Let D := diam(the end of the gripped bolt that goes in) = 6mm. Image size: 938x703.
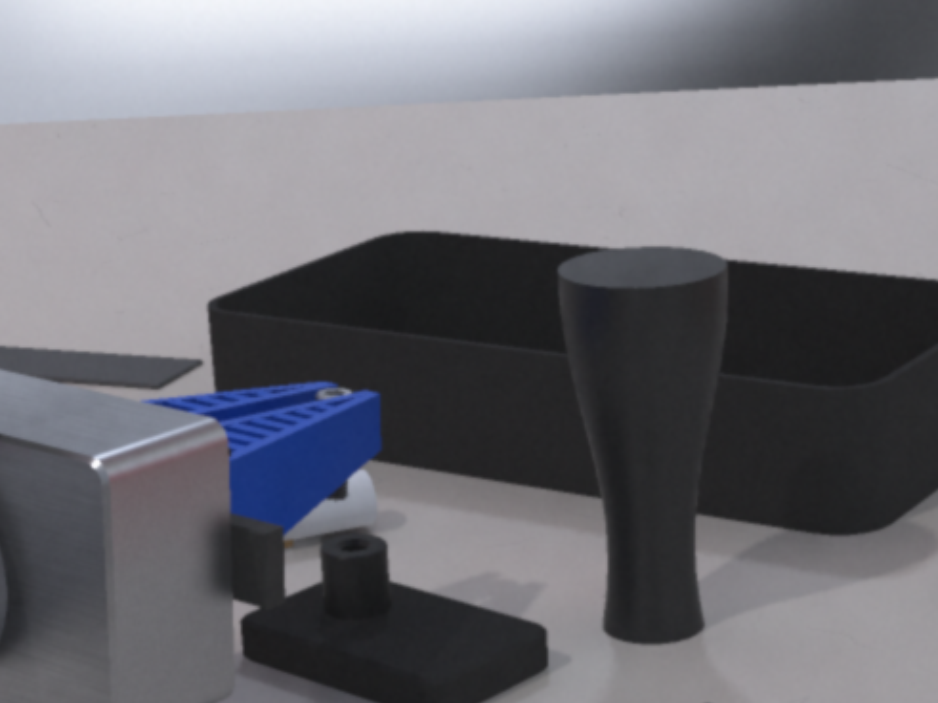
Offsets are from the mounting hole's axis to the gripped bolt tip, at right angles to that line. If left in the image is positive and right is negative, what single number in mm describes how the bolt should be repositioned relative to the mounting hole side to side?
-3 mm

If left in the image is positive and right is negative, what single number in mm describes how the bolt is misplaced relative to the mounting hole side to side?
+3 mm

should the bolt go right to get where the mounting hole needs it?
yes

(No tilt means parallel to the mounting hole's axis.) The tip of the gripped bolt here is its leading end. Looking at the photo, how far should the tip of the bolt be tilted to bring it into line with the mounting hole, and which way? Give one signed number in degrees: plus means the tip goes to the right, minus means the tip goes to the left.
3°

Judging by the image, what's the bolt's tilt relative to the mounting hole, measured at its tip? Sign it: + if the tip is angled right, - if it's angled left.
-3°

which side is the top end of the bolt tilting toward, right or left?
right
